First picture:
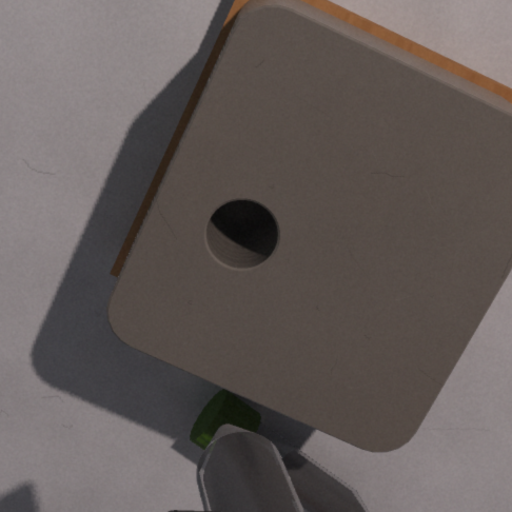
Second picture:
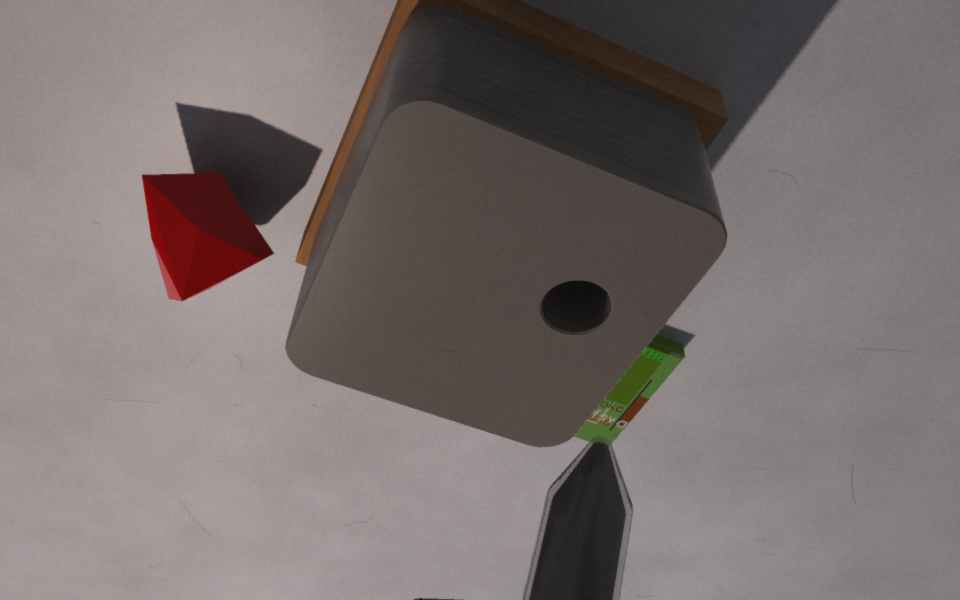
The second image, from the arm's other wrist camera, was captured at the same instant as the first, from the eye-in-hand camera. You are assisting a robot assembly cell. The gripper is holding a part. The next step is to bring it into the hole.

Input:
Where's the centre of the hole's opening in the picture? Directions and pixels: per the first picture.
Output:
(241, 235)

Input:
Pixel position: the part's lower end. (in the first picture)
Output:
(226, 433)

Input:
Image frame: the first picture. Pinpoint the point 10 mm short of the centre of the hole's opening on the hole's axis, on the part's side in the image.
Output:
(240, 253)

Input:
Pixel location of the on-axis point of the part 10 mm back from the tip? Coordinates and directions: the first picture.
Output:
(239, 470)

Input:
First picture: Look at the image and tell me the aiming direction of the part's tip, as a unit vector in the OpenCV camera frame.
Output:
[-0.17, -0.26, 0.95]

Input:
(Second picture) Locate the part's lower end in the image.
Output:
(601, 443)

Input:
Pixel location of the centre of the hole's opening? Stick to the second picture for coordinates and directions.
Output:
(576, 308)

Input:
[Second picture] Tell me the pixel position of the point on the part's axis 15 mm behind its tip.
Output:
(583, 533)

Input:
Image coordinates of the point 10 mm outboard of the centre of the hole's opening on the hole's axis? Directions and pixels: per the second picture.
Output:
(579, 346)

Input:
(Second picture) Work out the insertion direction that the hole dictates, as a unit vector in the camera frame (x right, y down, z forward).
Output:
[0.04, -0.67, 0.74]

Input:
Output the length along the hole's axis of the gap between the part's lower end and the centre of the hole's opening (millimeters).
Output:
44.5

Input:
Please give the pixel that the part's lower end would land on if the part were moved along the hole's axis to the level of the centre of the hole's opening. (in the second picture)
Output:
(585, 245)

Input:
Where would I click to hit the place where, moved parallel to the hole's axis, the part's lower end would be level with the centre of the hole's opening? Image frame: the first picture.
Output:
(237, 312)

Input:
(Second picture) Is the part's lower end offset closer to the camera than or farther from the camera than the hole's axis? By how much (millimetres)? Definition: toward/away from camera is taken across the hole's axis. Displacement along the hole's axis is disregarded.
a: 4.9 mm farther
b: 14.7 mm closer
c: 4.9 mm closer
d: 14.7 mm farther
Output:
b

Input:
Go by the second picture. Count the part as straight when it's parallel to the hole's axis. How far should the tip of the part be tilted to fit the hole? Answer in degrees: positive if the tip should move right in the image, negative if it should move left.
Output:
-12°

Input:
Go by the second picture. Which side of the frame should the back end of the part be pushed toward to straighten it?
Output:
Right
